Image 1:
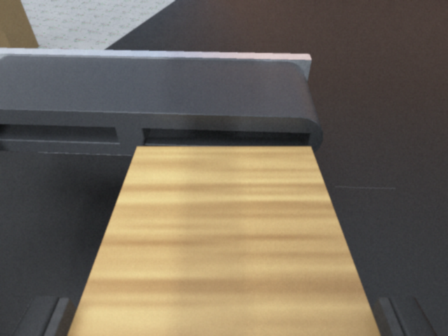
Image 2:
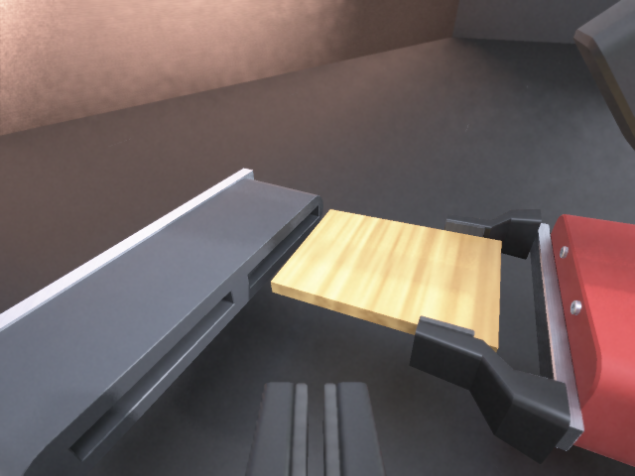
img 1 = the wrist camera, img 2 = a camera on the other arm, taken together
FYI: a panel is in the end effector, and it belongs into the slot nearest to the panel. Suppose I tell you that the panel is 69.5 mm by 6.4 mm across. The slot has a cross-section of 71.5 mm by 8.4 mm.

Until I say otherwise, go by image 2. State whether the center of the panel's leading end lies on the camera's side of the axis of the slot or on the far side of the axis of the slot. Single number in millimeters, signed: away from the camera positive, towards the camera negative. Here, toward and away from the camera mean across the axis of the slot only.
-0.5
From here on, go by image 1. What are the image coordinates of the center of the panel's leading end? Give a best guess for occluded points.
(223, 152)
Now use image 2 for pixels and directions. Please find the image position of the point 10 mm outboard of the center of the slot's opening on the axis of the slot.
(305, 246)
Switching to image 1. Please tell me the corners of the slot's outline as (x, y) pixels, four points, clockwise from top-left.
(142, 128), (310, 133), (307, 149), (145, 144)
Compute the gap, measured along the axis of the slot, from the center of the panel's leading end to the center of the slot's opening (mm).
10.0 mm
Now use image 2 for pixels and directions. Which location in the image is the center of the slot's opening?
(289, 241)
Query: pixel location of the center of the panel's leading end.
(304, 245)
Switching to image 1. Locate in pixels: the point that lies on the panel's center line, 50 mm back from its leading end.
(223, 259)
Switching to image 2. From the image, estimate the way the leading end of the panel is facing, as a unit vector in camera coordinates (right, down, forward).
[-0.91, -0.21, 0.37]
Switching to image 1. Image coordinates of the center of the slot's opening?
(225, 139)
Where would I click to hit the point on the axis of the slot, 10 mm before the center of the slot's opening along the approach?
(224, 153)
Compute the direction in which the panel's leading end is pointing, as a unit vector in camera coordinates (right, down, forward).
[0.00, -0.64, 0.77]
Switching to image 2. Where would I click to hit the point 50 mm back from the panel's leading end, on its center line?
(398, 267)
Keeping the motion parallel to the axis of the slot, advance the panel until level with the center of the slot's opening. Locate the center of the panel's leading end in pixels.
(288, 240)
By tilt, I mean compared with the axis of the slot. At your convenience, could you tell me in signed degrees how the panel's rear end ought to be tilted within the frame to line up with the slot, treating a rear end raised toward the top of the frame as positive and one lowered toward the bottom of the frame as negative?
-3.7°
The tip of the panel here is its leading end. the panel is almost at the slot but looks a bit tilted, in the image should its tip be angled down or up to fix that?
its tip should be angled up.
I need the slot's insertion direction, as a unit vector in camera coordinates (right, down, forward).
[-0.88, -0.27, 0.38]
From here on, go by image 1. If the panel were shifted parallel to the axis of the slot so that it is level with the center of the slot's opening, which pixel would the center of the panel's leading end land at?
(225, 137)
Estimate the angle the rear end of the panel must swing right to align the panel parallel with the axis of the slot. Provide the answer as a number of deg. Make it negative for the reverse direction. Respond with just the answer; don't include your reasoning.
-2.9
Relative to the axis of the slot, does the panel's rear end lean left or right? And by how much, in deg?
right, 2.9 degrees
